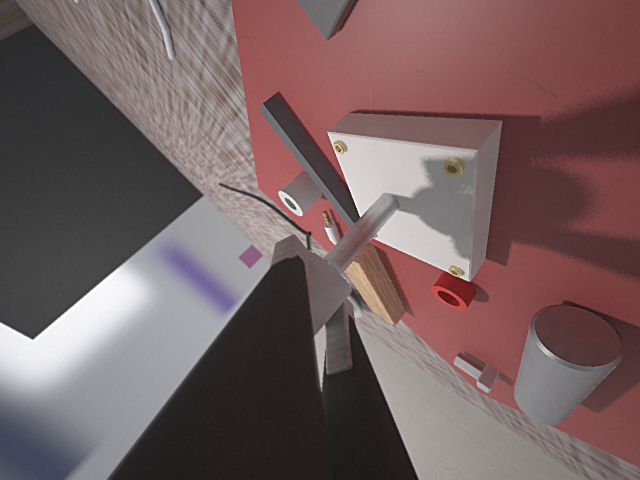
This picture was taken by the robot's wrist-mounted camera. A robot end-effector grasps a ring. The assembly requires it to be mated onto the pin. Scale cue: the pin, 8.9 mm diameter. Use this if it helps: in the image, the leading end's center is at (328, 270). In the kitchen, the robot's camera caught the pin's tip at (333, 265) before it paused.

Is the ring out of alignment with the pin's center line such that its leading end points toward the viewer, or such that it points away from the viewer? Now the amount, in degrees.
0°

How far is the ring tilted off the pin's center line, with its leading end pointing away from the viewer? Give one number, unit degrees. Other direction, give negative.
0
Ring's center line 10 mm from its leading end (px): (309, 291)
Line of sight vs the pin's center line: 77°
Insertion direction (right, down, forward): [0.66, -0.70, 0.27]
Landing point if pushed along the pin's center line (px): (333, 265)
